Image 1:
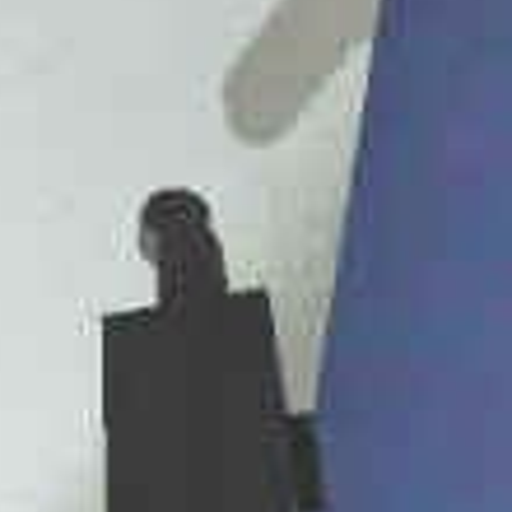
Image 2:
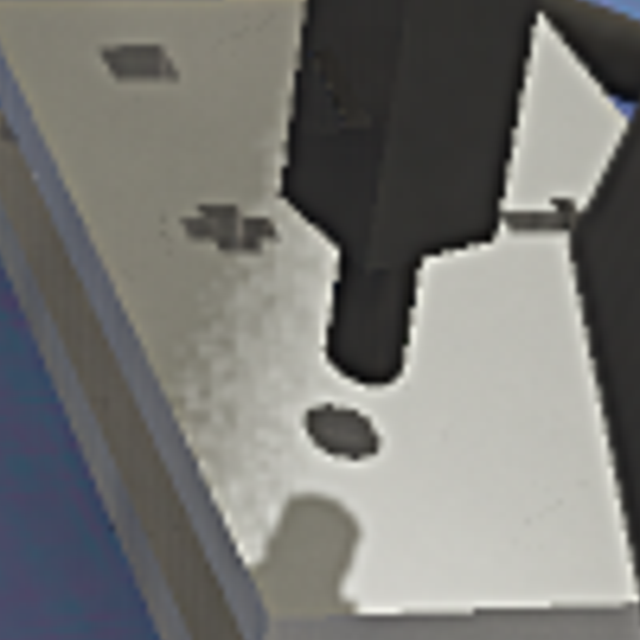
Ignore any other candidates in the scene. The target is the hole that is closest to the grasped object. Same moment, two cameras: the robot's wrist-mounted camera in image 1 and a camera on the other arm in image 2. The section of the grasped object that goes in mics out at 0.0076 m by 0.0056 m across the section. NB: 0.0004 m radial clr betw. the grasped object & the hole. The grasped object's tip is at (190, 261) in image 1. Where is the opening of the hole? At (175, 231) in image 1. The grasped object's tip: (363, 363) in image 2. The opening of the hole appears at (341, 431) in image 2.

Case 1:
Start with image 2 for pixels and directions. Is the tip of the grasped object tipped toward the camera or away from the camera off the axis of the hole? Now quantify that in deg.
Away, 1°
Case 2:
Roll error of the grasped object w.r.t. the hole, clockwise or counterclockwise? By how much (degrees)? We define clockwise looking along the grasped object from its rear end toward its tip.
Counterclockwise, 15°
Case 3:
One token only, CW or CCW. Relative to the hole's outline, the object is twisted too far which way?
CCW
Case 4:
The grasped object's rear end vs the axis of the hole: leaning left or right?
Left
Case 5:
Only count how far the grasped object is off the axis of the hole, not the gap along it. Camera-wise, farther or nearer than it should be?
Nearer
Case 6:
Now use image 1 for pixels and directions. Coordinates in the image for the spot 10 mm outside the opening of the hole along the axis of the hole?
(172, 298)
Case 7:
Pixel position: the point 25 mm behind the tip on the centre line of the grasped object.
(204, 454)
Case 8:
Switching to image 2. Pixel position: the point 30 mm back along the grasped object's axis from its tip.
(411, 58)
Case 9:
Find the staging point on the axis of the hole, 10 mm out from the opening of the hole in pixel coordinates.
(362, 339)
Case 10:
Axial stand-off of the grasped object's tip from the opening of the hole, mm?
10.0 mm
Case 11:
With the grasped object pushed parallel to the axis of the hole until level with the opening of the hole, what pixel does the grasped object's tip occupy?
(342, 456)
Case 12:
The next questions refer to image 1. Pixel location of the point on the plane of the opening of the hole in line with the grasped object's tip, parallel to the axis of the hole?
(192, 194)
